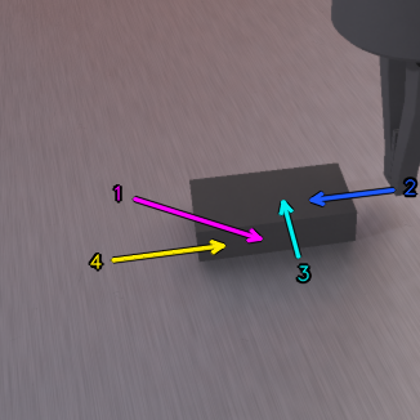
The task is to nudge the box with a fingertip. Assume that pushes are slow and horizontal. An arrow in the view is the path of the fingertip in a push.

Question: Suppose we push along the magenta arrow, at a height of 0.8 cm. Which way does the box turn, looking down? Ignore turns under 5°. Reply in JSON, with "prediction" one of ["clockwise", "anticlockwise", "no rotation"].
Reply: {"prediction": "anticlockwise"}
